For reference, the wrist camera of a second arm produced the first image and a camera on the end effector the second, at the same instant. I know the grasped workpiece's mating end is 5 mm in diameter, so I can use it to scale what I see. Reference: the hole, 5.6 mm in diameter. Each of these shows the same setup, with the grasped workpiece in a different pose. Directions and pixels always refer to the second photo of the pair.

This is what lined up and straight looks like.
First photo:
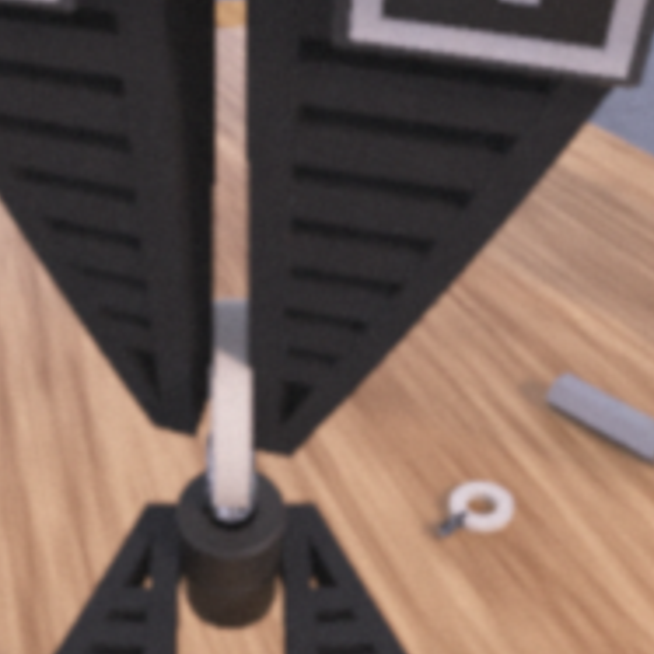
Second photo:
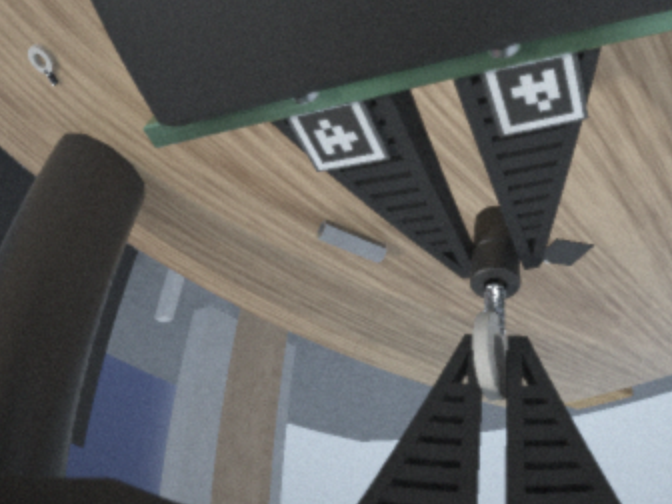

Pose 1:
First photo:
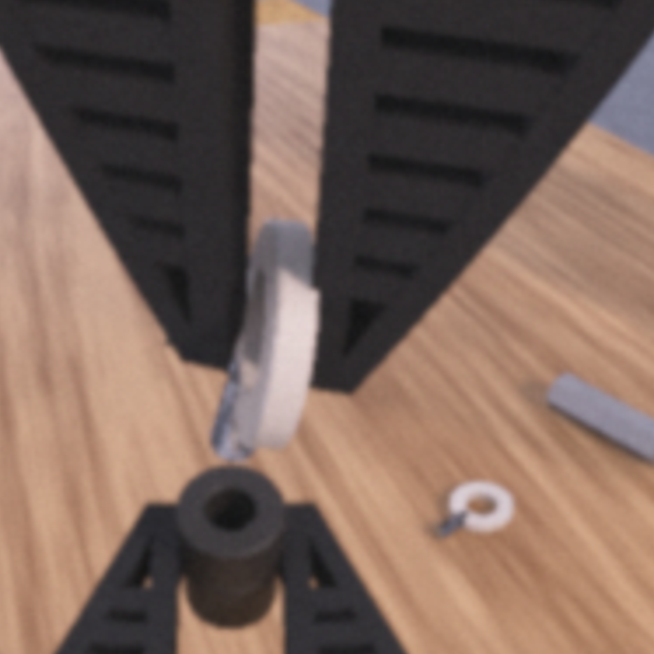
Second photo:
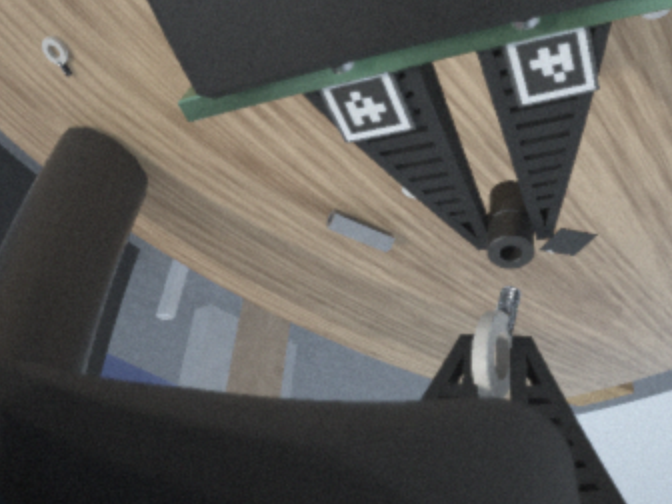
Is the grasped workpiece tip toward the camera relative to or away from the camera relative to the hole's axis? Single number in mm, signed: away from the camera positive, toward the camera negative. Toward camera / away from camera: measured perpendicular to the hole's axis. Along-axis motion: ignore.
1.3
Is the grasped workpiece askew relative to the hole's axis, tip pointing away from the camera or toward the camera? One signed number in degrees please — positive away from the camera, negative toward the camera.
1

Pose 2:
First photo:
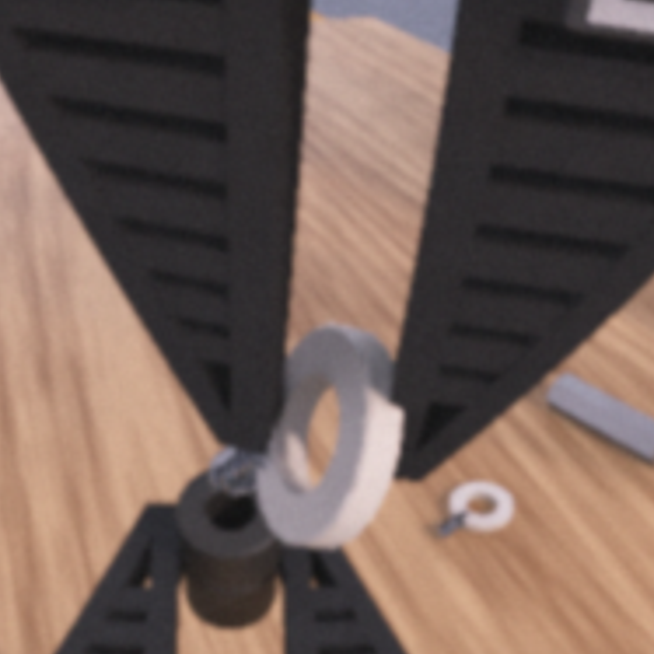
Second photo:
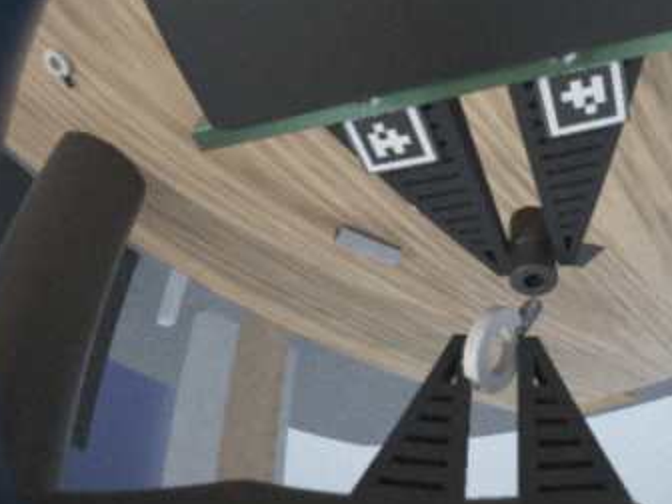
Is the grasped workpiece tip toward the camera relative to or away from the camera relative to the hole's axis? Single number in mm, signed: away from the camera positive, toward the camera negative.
0.1
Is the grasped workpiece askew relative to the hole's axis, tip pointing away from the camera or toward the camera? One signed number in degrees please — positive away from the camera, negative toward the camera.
16

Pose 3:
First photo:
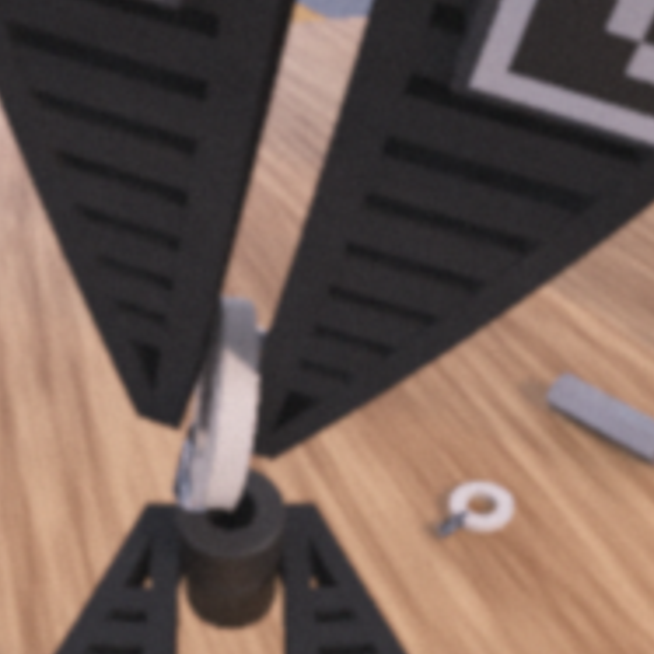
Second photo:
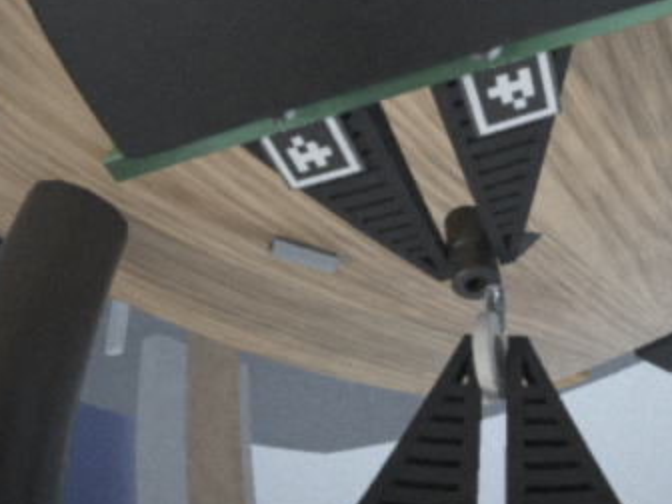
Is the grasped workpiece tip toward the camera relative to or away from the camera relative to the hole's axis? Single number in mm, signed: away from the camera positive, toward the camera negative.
0.0
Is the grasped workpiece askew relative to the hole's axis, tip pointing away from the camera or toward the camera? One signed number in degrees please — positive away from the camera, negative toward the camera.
2
